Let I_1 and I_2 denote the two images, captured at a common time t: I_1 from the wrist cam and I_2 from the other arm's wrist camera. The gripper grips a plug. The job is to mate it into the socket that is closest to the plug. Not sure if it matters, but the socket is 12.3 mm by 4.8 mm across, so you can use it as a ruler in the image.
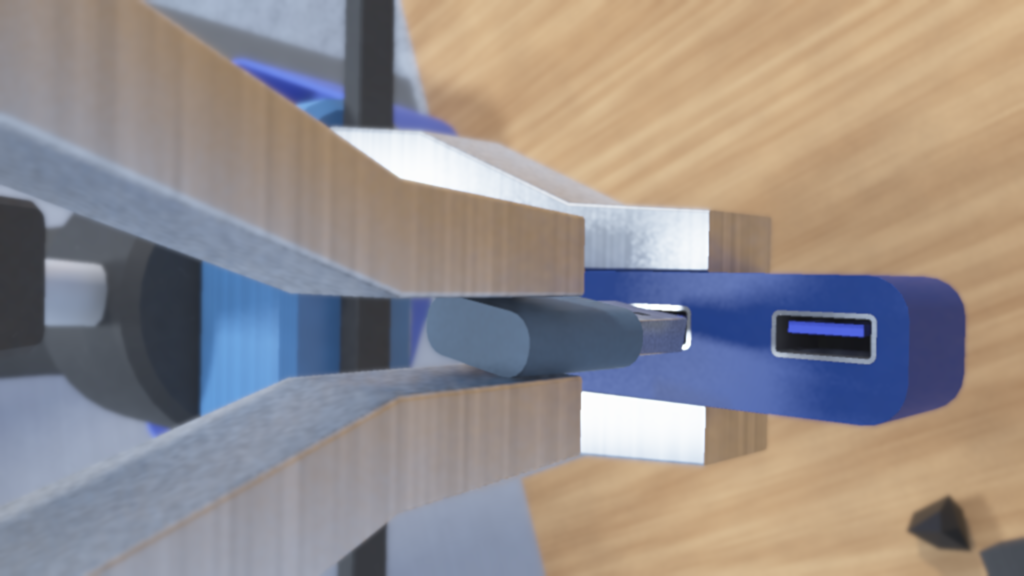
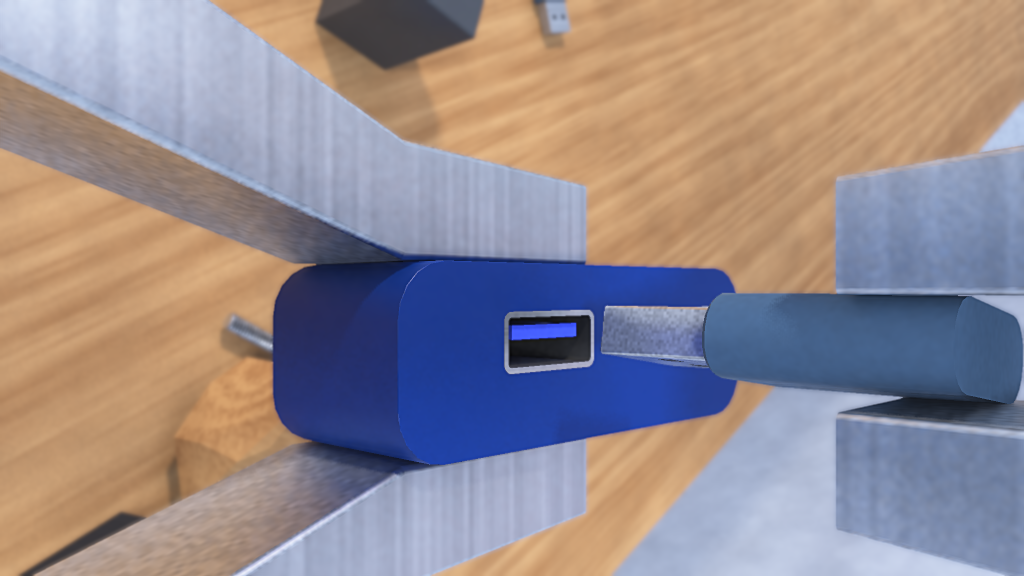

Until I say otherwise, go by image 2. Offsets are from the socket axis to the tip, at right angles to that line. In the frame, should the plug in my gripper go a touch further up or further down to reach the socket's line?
down

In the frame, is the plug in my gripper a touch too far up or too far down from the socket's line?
up

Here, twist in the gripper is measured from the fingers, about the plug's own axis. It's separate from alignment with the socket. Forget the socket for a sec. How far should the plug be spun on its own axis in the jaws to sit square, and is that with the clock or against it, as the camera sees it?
9 degrees against the clock

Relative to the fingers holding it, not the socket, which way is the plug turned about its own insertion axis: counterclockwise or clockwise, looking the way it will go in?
Clockwise

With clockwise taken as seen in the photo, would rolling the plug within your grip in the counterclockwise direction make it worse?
No

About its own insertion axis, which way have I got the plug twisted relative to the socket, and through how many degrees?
Clockwise, through 9 degrees.

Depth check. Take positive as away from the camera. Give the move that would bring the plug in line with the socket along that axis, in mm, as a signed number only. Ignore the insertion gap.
-4.6
